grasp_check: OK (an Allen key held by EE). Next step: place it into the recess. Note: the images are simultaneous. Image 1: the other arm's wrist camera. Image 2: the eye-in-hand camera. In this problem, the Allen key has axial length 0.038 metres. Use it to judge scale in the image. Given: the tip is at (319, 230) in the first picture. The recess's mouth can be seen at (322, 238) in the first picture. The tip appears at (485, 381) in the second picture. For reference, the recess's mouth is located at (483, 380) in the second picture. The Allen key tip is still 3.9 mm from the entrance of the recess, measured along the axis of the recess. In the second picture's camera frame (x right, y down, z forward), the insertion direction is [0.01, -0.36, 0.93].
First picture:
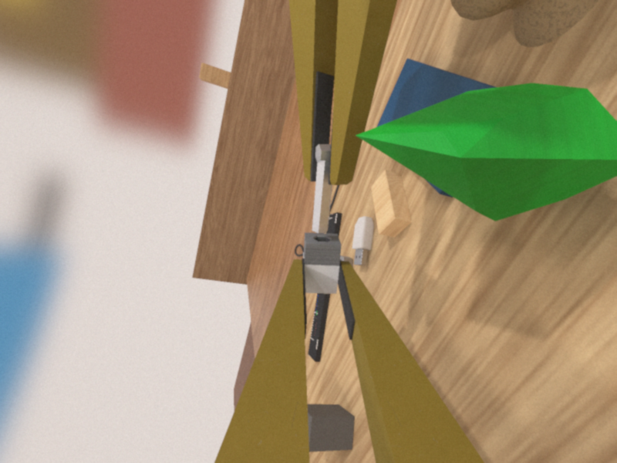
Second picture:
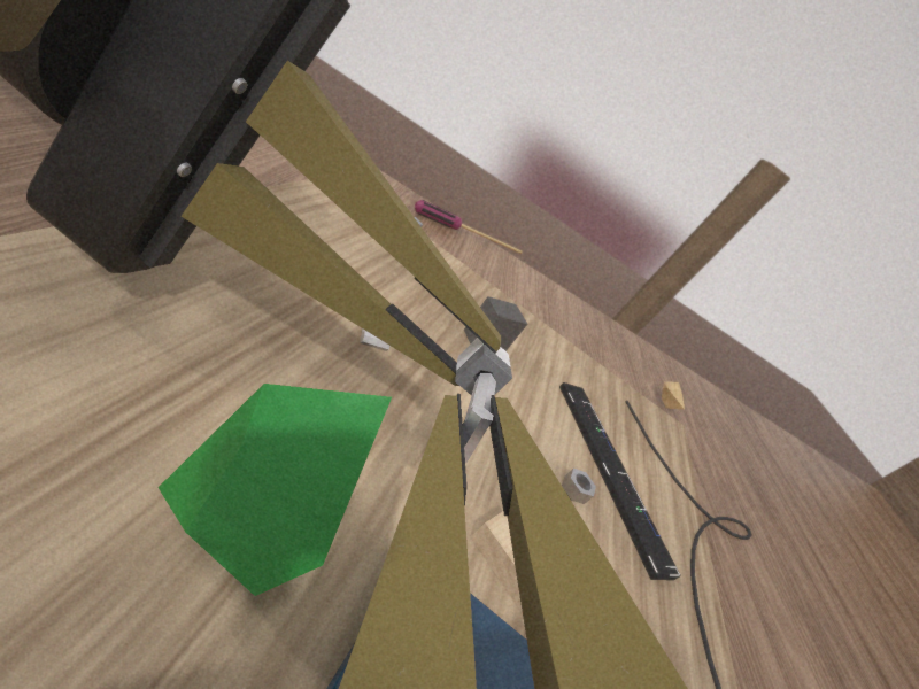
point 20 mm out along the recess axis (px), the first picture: (325, 194)
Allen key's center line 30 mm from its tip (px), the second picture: (478, 417)
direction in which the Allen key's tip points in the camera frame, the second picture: [0.10, -0.28, 0.96]
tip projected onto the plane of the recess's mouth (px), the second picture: (485, 376)
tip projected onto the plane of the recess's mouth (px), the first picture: (319, 238)
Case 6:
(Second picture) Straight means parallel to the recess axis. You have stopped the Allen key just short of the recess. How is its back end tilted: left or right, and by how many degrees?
Left, 5°
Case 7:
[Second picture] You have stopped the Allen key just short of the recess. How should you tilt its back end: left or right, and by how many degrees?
Right, 5°
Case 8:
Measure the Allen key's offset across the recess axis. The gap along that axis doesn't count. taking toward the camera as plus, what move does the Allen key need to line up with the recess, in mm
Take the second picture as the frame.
-1.3 mm
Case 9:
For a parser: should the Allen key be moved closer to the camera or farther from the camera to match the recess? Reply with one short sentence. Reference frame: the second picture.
It should be moved farther from the camera.
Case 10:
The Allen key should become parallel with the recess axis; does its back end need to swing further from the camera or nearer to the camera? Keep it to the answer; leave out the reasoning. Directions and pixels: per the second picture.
further
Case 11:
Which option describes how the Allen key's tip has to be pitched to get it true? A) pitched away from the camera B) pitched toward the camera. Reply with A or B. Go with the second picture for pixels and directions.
B
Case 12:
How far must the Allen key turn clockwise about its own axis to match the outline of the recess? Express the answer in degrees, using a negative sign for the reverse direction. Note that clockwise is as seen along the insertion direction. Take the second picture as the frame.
15
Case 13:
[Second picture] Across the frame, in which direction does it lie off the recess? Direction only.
right
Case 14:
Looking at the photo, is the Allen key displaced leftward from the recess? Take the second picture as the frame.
No
